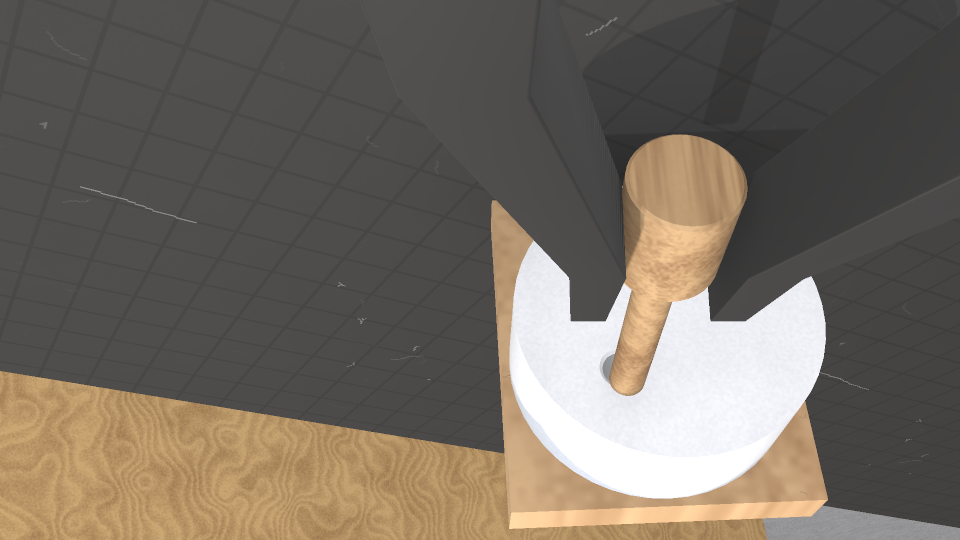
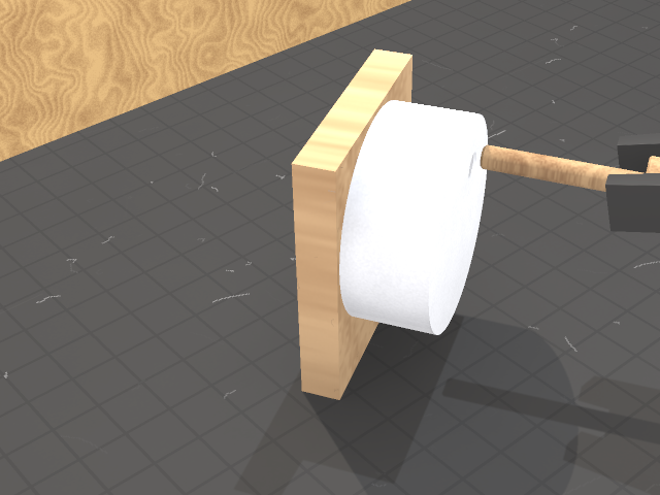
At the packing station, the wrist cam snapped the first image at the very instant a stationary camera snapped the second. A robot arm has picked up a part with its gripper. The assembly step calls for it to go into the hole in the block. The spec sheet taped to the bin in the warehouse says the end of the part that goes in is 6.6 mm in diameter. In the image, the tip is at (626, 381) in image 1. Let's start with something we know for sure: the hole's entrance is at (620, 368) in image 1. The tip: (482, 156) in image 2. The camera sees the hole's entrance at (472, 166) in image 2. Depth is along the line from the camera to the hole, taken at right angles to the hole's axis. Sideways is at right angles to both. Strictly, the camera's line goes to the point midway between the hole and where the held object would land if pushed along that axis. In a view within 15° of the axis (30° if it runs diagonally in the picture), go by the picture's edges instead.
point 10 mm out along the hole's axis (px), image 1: (628, 344)
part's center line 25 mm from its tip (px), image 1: (646, 315)
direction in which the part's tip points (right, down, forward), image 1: [0.00, 0.53, 0.85]
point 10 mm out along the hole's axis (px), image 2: (508, 172)
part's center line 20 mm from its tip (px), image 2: (556, 169)
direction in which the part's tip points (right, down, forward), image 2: [-0.94, -0.20, 0.27]
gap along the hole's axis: 2.5 mm
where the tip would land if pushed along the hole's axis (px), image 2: (473, 154)
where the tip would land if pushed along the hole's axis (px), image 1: (624, 386)
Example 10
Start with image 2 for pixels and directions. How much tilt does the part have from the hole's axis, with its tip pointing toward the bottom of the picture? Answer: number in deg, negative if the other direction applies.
-1
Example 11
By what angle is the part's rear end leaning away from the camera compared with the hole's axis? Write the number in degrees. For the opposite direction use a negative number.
+1
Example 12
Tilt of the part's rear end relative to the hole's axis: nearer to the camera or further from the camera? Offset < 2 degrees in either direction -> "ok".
ok
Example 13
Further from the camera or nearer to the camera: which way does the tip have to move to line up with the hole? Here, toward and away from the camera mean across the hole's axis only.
further
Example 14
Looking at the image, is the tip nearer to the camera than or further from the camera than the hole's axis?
nearer
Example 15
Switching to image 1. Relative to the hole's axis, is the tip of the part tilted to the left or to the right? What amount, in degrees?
1 degree right
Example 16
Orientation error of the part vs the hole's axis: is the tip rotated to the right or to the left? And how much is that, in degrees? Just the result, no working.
1 degree right
